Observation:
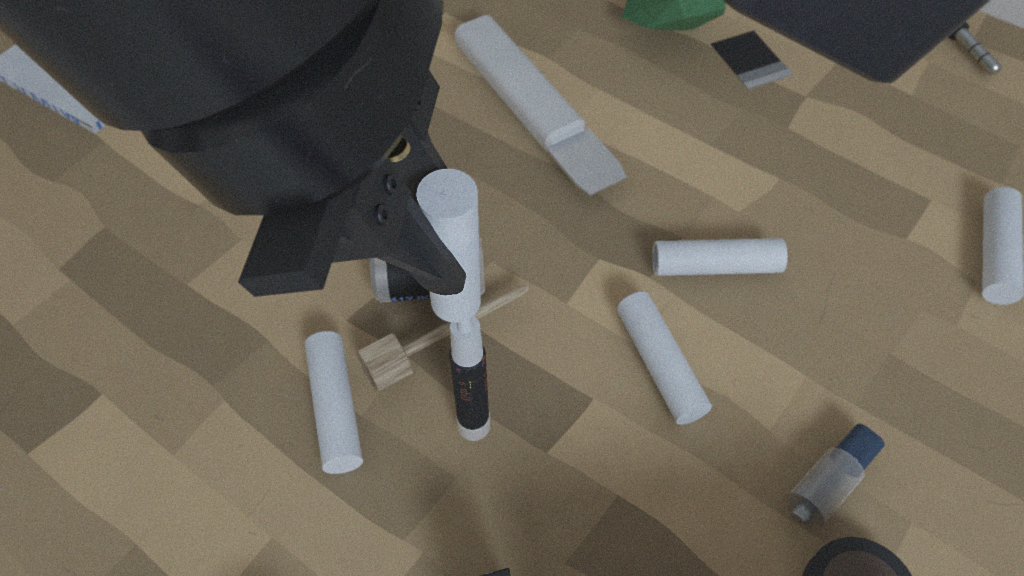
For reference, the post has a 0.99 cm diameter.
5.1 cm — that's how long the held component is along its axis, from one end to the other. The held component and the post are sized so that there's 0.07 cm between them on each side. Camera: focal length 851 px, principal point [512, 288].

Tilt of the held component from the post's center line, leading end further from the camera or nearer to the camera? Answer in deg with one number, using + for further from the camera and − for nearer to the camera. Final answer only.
4
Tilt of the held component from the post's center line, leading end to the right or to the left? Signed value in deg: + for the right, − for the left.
-1
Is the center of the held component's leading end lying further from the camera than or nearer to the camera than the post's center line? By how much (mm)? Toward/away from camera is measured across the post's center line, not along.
nearer, 0.7 mm
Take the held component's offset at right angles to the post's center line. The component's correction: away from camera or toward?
Away from the camera.
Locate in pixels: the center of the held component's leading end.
[456, 300]
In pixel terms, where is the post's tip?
[463, 306]
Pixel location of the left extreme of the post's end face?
[458, 307]
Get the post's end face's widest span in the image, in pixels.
10 px
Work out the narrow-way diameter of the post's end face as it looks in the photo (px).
9 px
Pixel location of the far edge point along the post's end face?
[462, 302]
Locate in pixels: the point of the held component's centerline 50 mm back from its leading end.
[447, 196]
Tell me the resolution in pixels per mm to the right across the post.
3.5
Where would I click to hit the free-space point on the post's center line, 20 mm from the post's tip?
[459, 266]
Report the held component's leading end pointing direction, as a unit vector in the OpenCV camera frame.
[-0.02, 0.50, 0.87]
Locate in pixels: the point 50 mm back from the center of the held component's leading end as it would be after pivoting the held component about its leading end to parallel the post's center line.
[444, 184]
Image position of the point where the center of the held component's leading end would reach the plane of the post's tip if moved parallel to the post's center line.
[456, 309]
